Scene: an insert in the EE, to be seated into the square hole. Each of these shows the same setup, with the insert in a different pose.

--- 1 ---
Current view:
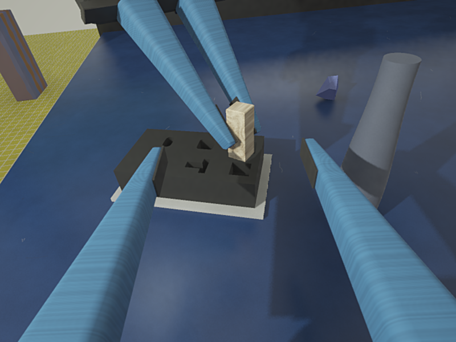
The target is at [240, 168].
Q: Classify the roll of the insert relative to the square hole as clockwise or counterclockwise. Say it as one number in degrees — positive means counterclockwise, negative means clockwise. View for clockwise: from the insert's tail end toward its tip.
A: -20
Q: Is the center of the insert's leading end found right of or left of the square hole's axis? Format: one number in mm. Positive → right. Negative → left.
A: 1
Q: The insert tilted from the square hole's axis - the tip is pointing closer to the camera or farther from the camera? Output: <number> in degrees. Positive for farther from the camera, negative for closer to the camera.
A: -2
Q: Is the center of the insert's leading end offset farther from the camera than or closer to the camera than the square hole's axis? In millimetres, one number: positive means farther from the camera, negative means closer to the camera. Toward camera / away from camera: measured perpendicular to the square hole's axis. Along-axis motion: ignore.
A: -2
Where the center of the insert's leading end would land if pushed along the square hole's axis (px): [241, 170]

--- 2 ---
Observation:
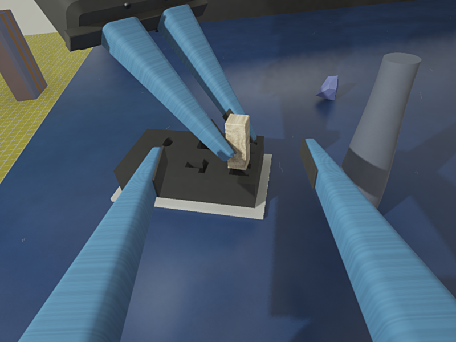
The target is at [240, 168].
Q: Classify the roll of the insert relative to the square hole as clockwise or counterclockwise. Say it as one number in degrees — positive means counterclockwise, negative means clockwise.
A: -3
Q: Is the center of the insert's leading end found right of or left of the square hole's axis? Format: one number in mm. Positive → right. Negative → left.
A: -1
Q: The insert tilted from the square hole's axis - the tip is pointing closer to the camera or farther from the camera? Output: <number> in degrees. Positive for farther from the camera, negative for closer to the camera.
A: 0
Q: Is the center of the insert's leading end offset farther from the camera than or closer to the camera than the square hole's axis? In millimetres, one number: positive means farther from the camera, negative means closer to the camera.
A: -2
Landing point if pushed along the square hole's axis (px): [239, 170]

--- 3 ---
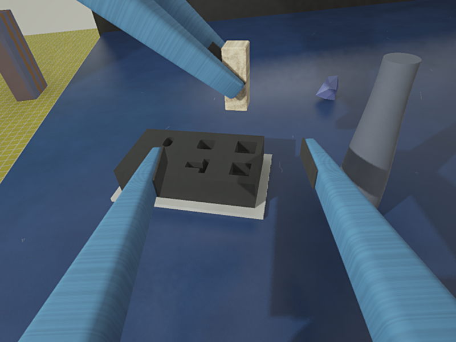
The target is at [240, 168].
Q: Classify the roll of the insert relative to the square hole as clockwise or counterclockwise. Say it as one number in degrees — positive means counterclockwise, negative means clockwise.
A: 0
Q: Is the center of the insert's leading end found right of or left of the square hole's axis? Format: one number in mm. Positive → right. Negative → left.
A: 0
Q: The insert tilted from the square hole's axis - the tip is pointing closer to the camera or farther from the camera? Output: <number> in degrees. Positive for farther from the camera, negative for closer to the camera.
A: 0
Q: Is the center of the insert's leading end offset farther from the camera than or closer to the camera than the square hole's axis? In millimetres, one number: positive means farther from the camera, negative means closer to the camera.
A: 0
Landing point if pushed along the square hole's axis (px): [240, 168]

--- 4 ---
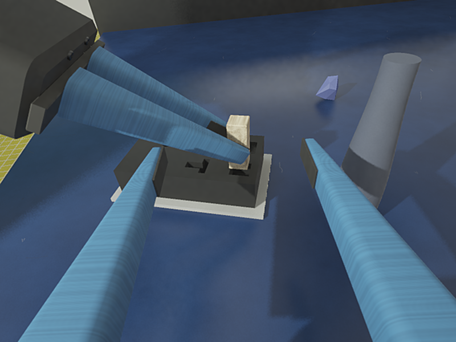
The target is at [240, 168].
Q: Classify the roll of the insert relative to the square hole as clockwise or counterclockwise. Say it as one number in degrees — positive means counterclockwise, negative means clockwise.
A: 0
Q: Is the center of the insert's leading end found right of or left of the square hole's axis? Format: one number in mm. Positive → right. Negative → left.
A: 0
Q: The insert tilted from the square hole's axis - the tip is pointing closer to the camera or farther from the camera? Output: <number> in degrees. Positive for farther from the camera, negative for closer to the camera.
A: 0
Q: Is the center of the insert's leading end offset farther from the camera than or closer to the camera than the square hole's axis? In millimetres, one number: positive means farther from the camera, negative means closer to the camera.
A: 1
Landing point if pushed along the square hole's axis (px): [239, 168]

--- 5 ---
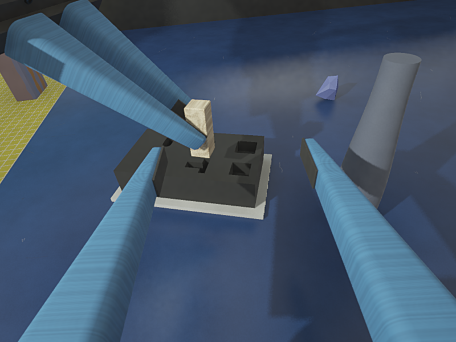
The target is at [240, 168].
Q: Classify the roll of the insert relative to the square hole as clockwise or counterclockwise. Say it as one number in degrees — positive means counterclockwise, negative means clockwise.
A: -3
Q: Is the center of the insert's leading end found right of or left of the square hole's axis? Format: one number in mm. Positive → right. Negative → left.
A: -28
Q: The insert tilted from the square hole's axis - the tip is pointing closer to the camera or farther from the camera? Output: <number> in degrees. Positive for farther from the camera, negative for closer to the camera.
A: -1
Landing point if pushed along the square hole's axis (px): [206, 170]

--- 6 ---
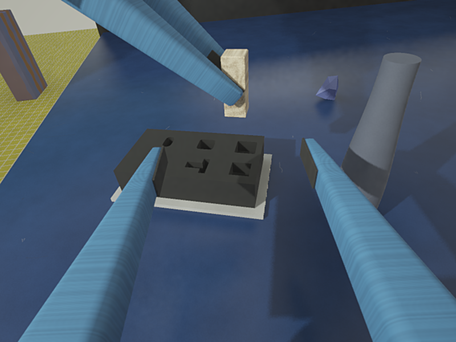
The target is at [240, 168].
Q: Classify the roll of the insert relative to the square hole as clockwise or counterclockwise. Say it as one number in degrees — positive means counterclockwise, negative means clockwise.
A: 0
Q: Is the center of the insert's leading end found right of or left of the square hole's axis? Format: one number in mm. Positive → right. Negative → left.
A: -1
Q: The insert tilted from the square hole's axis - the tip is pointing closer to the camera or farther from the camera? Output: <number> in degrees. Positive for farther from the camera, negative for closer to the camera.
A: 0
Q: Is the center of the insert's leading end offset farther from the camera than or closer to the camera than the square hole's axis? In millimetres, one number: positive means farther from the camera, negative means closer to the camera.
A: 0
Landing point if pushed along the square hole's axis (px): [239, 168]
